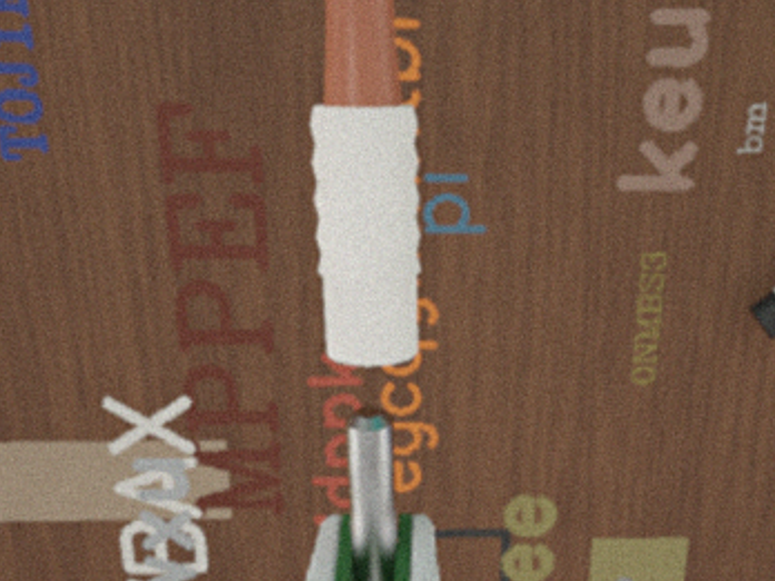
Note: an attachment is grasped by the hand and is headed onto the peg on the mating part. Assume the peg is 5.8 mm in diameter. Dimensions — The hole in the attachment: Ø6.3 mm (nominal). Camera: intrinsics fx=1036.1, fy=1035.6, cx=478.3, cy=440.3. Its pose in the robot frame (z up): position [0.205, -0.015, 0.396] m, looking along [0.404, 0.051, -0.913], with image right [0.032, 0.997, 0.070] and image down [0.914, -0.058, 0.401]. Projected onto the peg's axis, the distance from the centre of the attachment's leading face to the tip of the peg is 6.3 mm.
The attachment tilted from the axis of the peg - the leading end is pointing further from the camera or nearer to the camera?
Nearer
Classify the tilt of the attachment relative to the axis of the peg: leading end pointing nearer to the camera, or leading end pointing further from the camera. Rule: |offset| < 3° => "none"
Nearer
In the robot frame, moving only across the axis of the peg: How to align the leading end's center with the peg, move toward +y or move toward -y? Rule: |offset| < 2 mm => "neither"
neither
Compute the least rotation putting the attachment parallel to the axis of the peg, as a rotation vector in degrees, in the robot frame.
[0, 8, 0]
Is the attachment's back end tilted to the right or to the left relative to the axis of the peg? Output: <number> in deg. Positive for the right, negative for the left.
0
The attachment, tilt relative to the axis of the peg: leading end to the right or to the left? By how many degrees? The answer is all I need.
0°
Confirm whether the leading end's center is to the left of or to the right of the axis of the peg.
Right
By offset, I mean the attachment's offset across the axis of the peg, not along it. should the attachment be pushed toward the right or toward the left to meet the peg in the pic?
toward the left
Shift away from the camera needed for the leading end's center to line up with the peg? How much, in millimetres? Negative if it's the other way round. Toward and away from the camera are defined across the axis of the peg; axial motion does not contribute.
-3.0
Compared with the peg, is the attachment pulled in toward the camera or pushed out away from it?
Pushed out
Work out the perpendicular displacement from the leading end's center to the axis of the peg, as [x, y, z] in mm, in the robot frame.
[0.2, -0.6, 3.0]
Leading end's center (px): [372, 353]
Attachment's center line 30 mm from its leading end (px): [363, 92]
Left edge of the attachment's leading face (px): [327, 355]
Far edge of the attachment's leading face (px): [372, 342]
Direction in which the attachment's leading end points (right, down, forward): [0.00, 0.94, 0.35]
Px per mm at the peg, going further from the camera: 3.7
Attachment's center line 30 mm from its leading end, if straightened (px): [363, 96]
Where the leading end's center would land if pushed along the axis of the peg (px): [374, 400]
